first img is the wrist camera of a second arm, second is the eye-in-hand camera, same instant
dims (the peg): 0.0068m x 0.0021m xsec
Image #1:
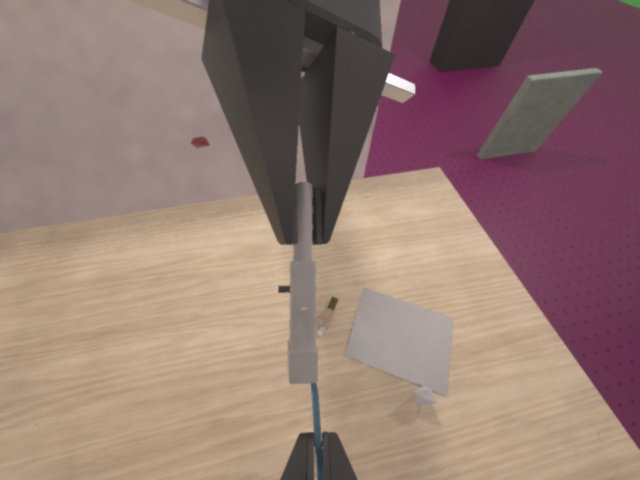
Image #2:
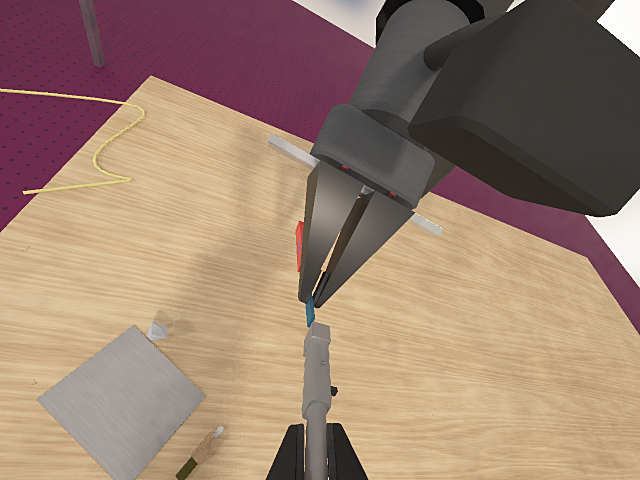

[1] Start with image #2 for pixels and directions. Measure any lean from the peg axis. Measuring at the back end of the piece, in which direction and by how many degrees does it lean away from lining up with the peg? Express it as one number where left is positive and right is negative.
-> +6°
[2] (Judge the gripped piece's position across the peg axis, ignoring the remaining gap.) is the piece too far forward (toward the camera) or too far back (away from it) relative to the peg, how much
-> too far back, 5 mm
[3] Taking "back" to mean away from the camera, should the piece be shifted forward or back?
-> forward
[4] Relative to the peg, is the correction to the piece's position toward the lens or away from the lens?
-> Toward the lens
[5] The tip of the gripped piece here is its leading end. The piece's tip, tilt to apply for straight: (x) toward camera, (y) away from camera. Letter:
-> y
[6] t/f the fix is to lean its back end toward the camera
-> true
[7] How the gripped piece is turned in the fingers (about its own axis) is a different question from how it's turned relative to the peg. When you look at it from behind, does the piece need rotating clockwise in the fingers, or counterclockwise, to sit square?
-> counterclockwise
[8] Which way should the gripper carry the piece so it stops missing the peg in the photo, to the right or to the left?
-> It should carry it to the left.
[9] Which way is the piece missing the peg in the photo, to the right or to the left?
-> It's missing it to the right.
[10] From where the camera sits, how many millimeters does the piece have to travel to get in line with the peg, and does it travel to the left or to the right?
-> 2 mm, to the left
